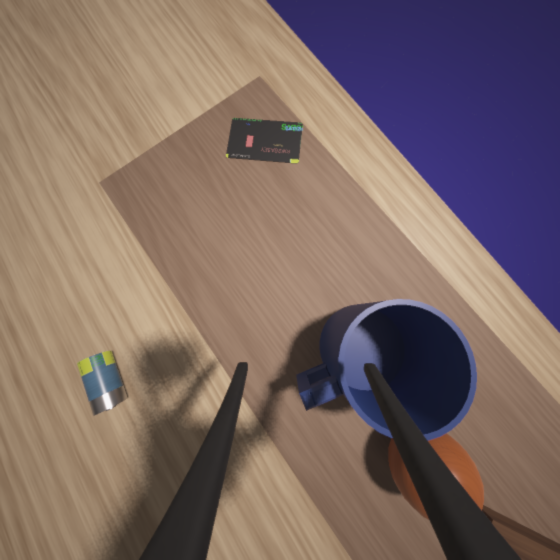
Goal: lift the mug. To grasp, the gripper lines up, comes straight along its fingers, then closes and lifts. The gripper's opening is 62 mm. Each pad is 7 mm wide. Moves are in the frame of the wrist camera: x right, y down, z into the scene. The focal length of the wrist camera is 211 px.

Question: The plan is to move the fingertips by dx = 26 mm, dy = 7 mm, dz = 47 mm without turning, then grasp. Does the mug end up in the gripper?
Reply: Yes.

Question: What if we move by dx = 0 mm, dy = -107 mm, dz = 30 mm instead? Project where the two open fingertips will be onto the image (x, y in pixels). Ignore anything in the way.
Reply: (254, 192) and (345, 190)

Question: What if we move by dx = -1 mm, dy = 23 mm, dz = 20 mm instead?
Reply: (250, 388) and (349, 389)
